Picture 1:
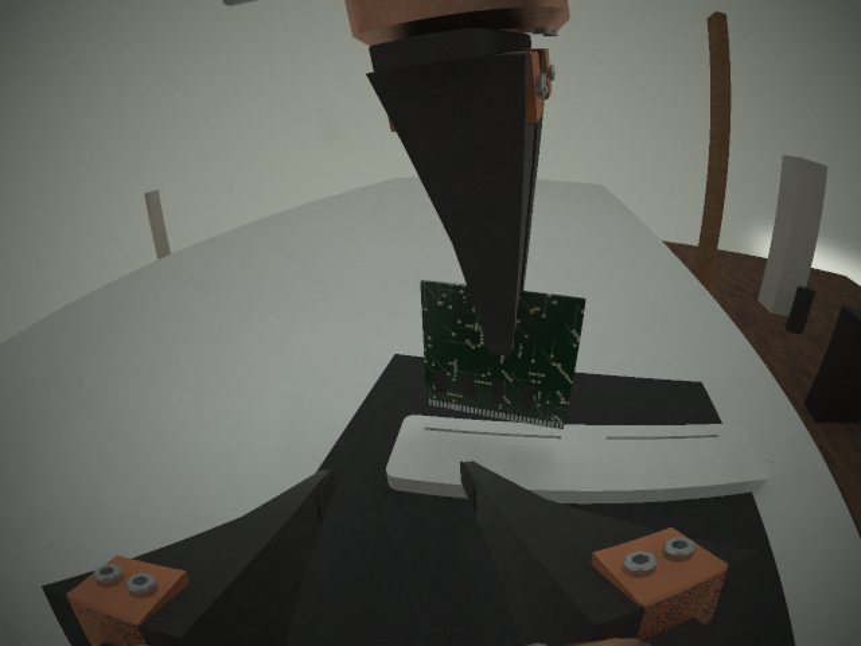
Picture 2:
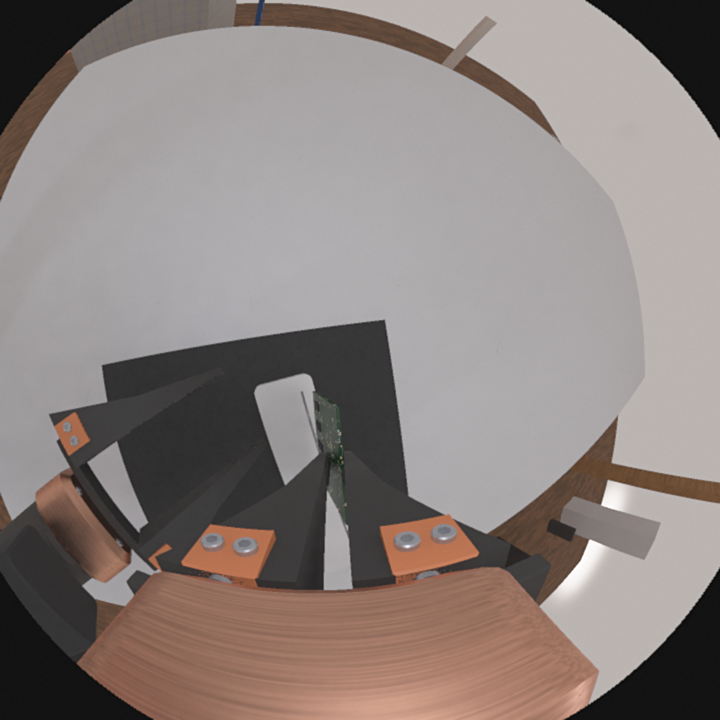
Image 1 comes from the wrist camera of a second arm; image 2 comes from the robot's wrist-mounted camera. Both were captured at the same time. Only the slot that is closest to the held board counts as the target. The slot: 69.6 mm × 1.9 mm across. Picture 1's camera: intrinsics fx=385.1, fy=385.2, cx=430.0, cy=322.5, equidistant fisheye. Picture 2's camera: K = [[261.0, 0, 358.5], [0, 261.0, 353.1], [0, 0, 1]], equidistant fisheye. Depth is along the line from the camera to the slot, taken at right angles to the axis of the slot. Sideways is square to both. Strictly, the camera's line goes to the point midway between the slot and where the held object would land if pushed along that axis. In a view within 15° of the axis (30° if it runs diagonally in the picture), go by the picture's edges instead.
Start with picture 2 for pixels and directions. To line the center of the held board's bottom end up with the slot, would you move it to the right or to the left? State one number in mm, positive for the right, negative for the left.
-1.1

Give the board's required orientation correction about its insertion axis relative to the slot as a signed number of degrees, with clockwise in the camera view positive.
-11°

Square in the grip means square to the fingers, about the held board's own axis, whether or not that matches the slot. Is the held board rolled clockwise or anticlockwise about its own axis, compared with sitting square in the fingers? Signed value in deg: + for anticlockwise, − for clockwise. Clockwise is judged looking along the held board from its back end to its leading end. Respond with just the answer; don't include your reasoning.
0

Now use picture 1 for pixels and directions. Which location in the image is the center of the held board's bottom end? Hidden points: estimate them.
(493, 416)

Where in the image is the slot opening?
(492, 433)

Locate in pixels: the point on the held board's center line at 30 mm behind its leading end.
(496, 365)

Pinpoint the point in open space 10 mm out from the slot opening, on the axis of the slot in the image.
(493, 419)

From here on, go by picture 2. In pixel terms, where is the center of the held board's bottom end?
(317, 436)

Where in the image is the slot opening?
(313, 433)

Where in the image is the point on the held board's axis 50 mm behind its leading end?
(334, 461)

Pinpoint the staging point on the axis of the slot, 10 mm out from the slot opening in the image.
(316, 437)

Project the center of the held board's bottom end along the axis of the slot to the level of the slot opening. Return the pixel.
(314, 433)

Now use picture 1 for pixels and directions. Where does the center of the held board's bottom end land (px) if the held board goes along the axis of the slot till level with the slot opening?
(492, 432)
